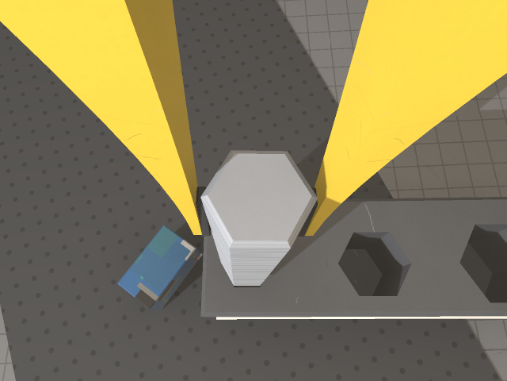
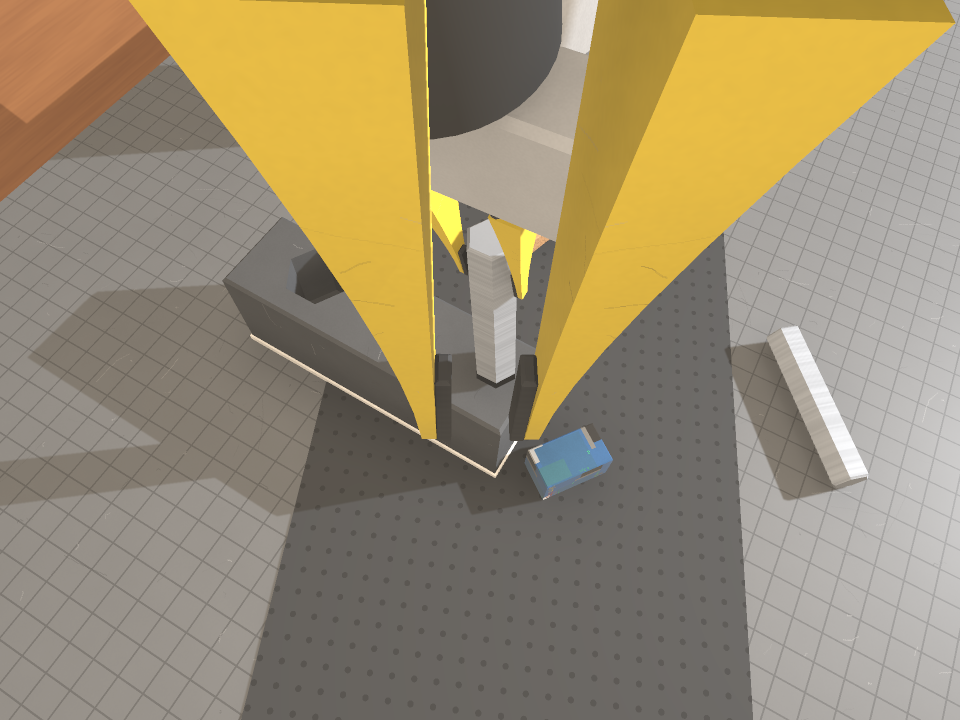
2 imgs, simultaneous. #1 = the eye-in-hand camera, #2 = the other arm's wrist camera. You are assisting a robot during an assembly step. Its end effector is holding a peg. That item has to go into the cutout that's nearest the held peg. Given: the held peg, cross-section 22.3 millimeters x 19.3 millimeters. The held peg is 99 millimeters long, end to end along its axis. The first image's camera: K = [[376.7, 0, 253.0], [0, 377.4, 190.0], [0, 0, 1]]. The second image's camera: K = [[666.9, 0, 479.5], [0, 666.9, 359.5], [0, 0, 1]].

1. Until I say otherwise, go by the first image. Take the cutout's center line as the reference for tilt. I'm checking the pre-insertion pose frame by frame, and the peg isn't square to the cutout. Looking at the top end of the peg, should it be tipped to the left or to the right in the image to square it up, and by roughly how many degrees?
To the left, about 5°
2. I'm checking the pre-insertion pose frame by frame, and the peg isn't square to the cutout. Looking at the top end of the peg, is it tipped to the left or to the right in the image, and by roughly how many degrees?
To the right, about 5°
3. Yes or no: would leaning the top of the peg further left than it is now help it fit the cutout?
yes
